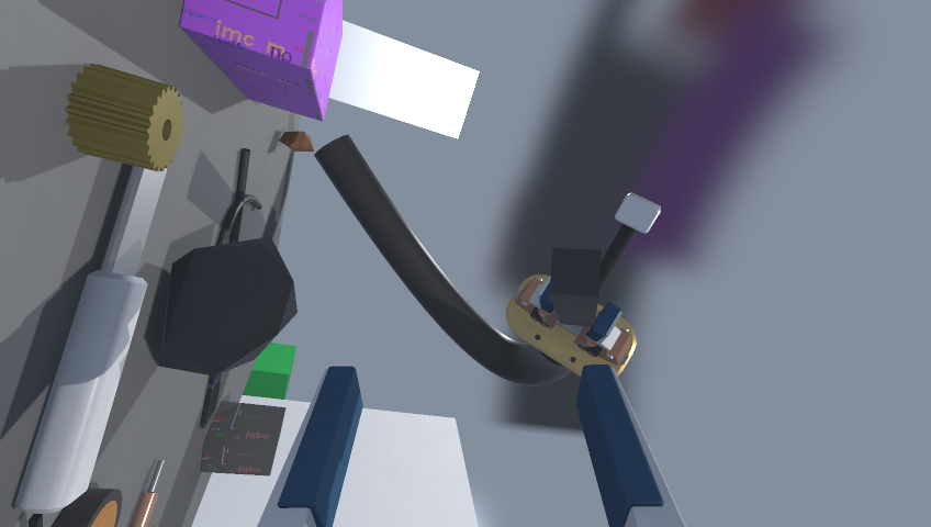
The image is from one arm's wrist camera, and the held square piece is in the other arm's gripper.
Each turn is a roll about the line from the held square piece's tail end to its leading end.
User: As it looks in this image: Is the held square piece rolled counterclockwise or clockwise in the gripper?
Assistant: Counterclockwise
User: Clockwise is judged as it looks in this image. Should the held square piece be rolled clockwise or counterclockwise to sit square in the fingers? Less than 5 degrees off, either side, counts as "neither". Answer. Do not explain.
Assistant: Clockwise
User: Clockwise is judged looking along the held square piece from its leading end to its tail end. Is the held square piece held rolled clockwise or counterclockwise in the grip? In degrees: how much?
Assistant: Counterclockwise, 26 degrees
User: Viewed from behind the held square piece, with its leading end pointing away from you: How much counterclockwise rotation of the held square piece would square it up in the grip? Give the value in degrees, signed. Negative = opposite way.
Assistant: 26
